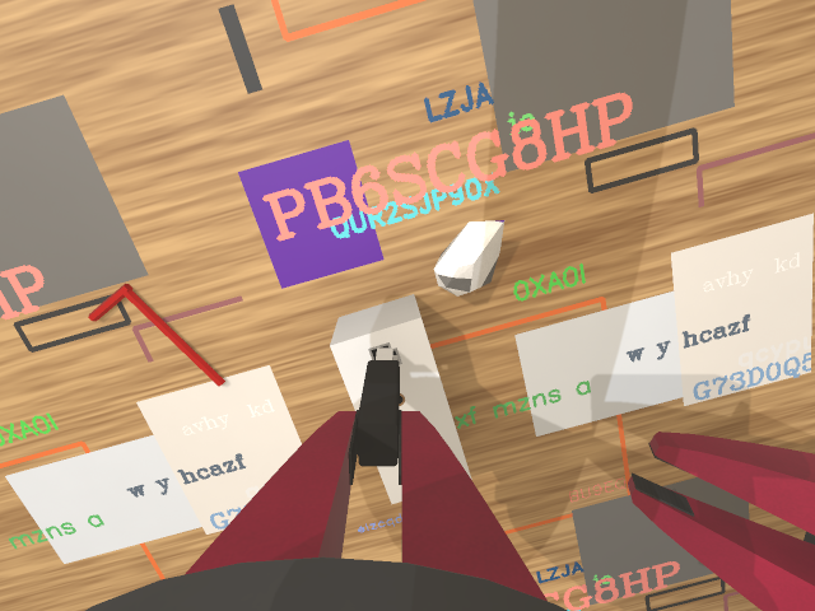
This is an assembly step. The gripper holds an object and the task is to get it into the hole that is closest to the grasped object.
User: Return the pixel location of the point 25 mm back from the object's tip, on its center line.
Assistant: (382,391)
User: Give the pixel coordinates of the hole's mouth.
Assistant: (384,360)
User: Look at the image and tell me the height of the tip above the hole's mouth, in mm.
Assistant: 1.5
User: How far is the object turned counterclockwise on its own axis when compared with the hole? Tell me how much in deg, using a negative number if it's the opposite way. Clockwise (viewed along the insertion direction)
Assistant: -17
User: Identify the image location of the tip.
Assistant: (385,360)
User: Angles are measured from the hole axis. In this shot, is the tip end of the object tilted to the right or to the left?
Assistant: It's tilted to the right.
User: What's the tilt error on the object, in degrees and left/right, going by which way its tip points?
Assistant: 3° right
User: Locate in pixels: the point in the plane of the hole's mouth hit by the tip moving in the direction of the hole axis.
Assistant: (385,358)
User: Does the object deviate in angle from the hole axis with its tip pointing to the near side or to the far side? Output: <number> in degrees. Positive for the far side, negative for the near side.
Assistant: -1
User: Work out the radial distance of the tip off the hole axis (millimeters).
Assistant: 0.8
